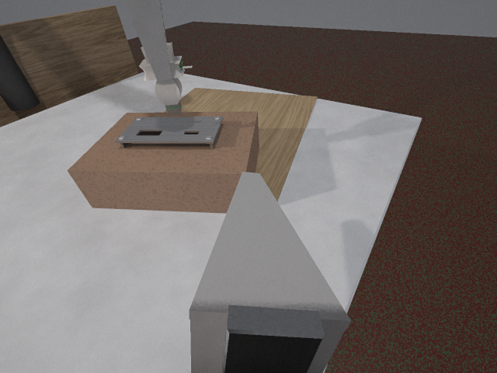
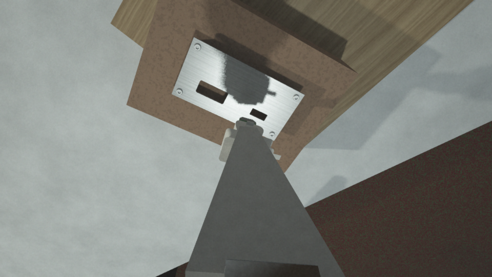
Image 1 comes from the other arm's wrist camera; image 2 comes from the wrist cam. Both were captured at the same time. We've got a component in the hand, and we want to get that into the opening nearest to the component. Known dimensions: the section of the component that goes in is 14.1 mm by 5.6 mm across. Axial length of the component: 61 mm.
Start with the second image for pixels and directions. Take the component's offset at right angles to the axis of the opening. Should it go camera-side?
No.
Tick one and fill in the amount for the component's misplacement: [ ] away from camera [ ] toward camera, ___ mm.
Toward camera, 5.6 mm
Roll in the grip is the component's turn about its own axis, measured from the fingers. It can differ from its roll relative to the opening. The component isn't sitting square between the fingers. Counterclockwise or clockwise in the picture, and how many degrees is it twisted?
Clockwise, 11°
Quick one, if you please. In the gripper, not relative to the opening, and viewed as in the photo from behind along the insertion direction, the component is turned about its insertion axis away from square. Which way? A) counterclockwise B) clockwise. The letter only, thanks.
B
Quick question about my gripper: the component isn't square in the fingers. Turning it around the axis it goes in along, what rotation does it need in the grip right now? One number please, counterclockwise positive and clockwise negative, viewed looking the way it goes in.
11°
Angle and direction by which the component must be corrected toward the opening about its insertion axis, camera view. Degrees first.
10° clockwise
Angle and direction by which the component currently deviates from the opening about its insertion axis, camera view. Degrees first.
10° counterclockwise
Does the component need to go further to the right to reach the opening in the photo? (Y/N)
Y
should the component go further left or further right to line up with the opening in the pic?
further right
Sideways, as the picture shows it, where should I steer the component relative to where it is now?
Further right
